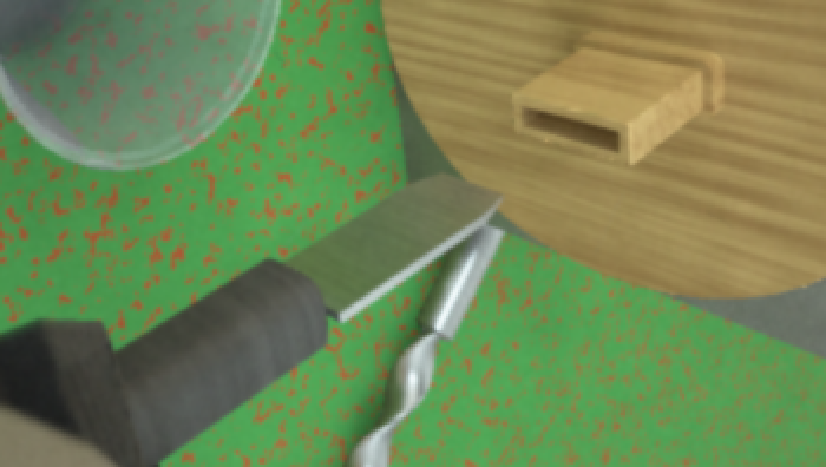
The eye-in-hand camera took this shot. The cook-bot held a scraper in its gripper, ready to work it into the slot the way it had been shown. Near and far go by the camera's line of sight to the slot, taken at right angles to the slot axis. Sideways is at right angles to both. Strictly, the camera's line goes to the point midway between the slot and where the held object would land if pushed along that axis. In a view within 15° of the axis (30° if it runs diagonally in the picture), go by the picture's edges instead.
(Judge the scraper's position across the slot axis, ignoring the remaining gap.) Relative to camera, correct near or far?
Near
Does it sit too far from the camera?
Yes.
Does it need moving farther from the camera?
No.
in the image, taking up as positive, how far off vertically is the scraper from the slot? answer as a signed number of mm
+1.7 mm
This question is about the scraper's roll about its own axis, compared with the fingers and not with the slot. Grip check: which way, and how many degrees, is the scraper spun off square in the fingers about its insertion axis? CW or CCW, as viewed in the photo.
CW 17°
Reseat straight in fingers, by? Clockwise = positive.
-17°
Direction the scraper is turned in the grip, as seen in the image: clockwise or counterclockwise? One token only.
clockwise
